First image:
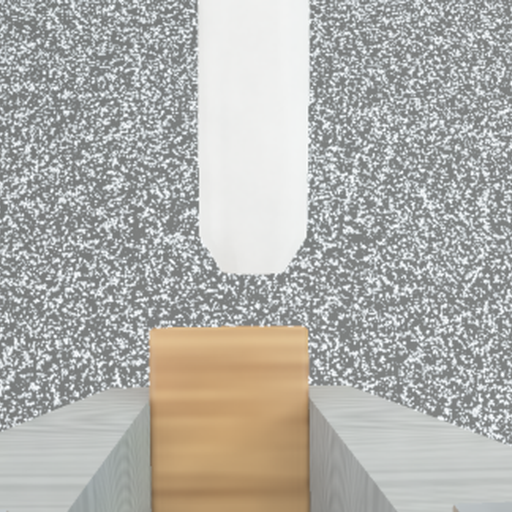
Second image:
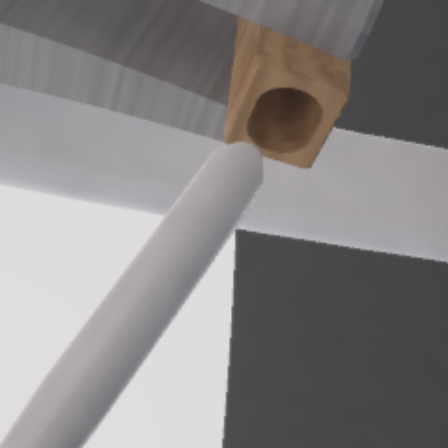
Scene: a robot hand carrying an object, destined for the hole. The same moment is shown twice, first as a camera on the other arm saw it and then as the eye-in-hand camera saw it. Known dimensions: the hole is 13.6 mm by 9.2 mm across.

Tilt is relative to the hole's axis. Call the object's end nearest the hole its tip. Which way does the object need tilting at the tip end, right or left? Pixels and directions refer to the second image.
Left
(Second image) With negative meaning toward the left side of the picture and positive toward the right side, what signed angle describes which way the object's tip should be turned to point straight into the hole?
-20°
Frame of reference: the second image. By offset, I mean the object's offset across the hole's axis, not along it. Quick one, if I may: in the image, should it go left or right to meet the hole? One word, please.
right
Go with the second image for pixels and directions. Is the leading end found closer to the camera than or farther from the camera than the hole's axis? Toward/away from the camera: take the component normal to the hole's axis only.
farther
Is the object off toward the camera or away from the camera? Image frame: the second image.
away from the camera
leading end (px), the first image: (253, 270)
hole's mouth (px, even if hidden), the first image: (228, 332)
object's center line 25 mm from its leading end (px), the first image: (253, 49)
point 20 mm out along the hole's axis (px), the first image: (227, 170)
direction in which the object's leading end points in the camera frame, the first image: [0.00, 0.93, 0.36]
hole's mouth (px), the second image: (284, 121)
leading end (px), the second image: (245, 161)
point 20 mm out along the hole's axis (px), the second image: (272, 238)
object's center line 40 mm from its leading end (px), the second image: (88, 379)
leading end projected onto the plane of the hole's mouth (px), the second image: (249, 125)
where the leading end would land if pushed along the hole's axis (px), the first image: (253, 328)
